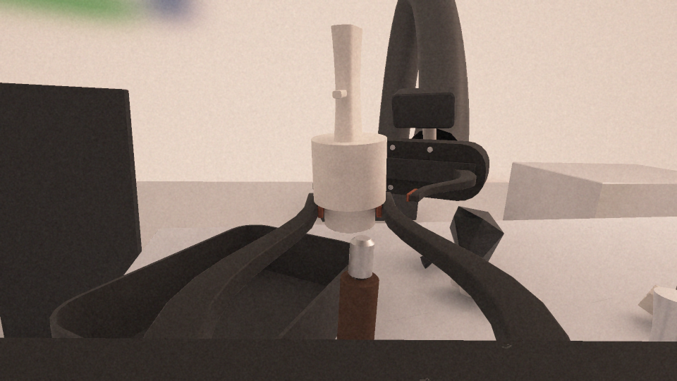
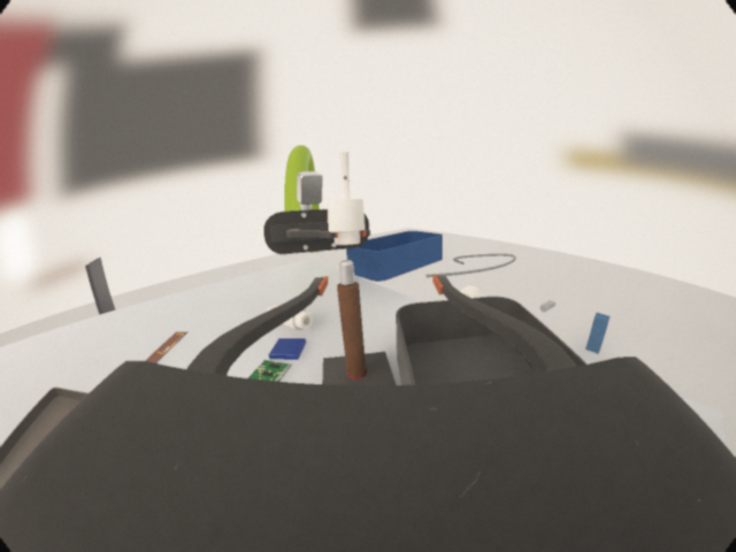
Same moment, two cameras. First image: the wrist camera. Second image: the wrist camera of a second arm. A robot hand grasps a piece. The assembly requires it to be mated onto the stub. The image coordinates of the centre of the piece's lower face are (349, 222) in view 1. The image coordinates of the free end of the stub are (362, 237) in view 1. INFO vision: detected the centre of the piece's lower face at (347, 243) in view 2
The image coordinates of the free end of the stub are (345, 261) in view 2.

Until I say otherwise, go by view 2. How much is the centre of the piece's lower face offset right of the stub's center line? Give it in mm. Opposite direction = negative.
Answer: 2.5
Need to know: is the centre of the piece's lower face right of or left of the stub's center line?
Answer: Right
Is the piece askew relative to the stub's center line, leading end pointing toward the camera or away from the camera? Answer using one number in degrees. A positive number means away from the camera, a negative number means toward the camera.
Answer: -6.0
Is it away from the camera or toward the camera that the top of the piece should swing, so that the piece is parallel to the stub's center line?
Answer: Toward
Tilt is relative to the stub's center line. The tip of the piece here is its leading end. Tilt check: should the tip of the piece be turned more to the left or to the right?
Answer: right
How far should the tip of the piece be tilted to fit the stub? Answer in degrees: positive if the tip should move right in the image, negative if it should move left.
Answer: +2.4°
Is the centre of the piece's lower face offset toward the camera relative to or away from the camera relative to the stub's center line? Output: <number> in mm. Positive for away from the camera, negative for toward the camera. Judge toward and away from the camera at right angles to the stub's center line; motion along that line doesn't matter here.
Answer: 14.0
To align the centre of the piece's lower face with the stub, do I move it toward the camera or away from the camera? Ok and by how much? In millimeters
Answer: Toward, 14.0 mm
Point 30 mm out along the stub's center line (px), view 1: (367, 172)
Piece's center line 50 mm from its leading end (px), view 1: (348, 96)
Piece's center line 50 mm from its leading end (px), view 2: (344, 181)
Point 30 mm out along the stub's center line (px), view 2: (342, 222)
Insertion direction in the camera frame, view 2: [0.06, 0.95, 0.31]
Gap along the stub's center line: 10.9 mm
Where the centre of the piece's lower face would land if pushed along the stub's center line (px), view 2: (348, 256)
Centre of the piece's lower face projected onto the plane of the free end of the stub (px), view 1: (348, 247)
